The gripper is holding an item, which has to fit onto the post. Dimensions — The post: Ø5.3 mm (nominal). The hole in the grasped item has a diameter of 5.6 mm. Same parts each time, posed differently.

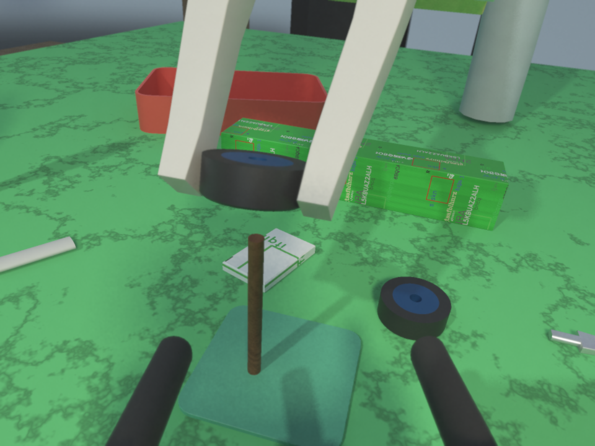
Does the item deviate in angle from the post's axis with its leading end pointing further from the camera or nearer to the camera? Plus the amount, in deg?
14.4° nearer
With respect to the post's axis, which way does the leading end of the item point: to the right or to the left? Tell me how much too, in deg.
5.3° left
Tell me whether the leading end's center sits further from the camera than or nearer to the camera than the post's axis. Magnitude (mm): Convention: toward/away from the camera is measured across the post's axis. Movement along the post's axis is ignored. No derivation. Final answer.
0.5 mm nearer
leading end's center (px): (253, 197)
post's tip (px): (256, 238)
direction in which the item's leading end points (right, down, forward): [-0.14, 0.95, 0.29]

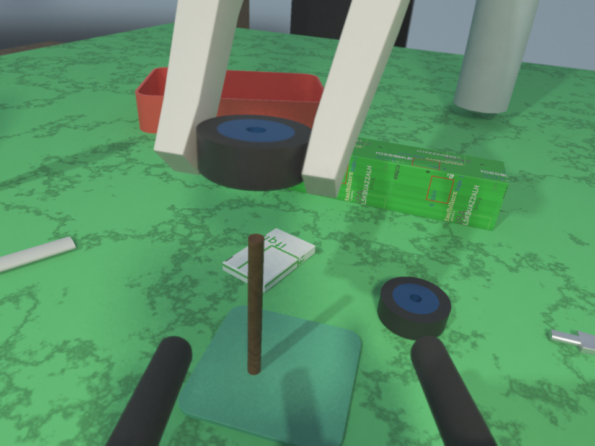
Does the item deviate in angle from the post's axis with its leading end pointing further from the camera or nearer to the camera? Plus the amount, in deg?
3.3° nearer
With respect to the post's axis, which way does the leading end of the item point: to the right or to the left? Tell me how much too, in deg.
0.9° left
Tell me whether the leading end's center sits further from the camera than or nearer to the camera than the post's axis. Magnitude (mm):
2.0 mm nearer
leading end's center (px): (255, 169)
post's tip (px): (256, 238)
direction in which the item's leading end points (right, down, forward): [-0.08, 0.88, 0.47]

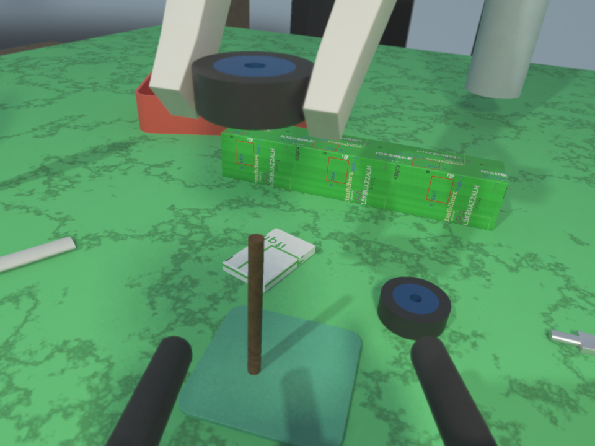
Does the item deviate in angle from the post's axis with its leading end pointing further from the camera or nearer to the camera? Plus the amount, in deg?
2.2° further
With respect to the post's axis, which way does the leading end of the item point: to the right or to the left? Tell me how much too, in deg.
1.8° right
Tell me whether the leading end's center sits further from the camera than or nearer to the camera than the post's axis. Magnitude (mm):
1.3 mm further
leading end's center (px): (255, 109)
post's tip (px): (256, 238)
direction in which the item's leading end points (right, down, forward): [-0.04, 0.83, 0.56]

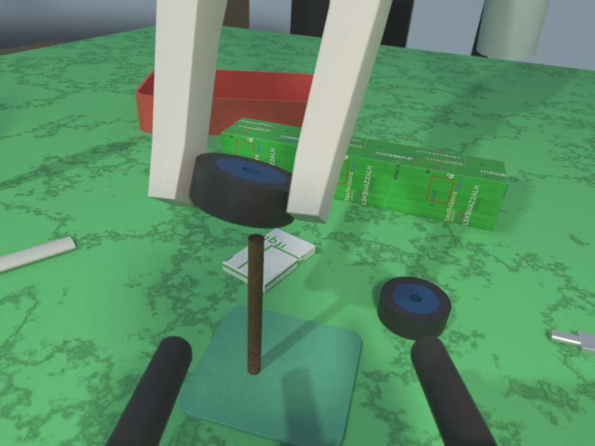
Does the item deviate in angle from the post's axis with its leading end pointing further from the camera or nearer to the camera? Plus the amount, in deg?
10.3° nearer
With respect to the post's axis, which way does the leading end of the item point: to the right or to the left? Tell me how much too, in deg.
12.8° left
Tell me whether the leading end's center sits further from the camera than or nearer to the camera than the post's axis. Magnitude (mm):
1.7 mm nearer
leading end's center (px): (242, 207)
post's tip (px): (256, 238)
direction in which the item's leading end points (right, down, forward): [-0.27, 0.90, 0.33]

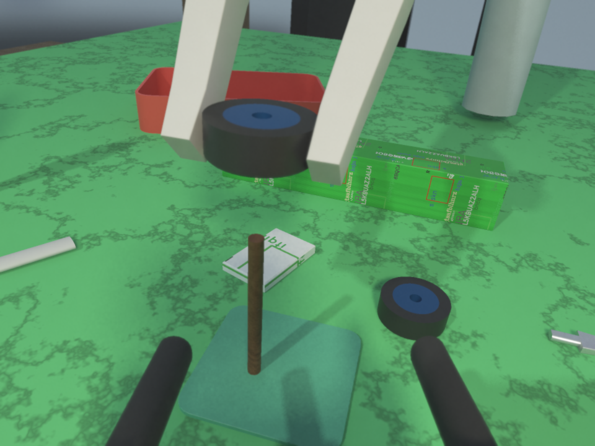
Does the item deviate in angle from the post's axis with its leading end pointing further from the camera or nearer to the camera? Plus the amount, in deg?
0.4° further
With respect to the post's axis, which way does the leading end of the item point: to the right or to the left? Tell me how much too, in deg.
0.9° left
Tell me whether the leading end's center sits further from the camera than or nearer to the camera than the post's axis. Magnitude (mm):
0.7 mm further
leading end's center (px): (260, 155)
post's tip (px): (256, 238)
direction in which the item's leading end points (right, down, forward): [-0.08, 0.84, 0.53]
